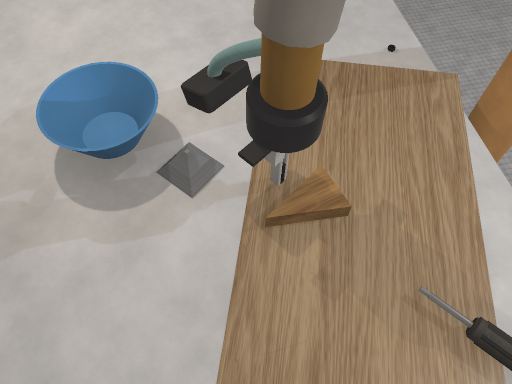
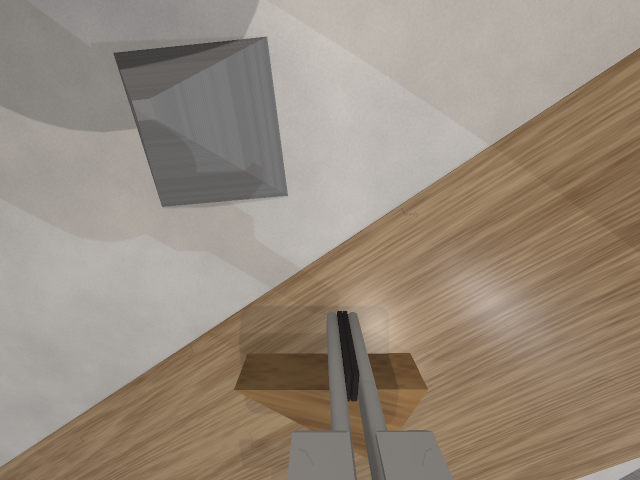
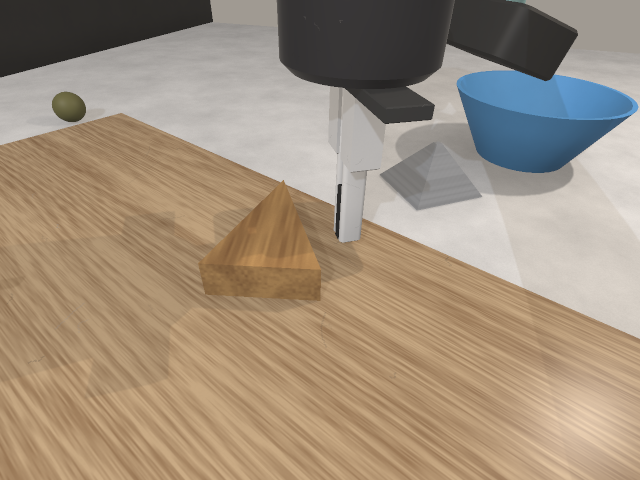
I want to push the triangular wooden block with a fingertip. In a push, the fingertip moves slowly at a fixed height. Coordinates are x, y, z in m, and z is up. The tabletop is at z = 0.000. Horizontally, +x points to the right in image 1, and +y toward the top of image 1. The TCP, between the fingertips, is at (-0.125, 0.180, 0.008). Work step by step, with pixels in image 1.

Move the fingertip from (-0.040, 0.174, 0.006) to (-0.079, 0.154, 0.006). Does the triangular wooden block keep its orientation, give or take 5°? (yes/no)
Center of mass: (312, 200)
Path: (351, 184) to (319, 199)
Looking along the push, its line passes 0.001 m left of the center of mass.
That leaves almost no lever to turn it.
Answer: yes
